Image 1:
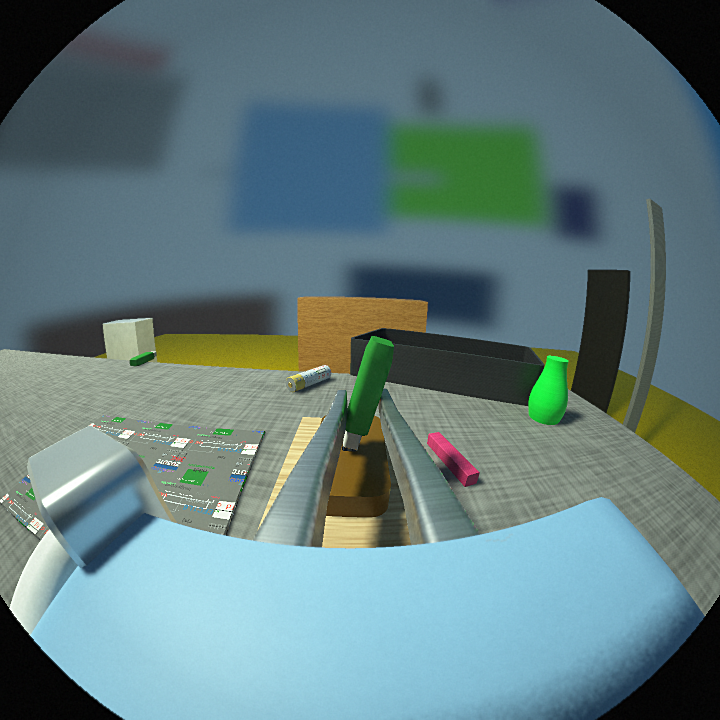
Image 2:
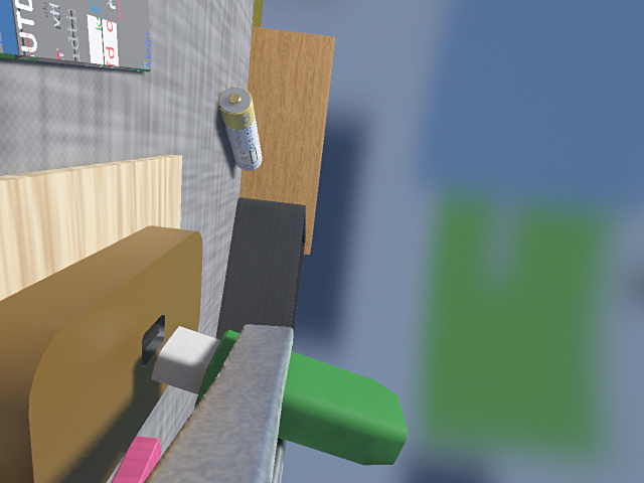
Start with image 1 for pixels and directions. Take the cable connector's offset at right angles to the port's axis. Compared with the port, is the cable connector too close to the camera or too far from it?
Too close
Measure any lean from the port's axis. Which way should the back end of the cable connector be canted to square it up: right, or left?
It should be canted left.
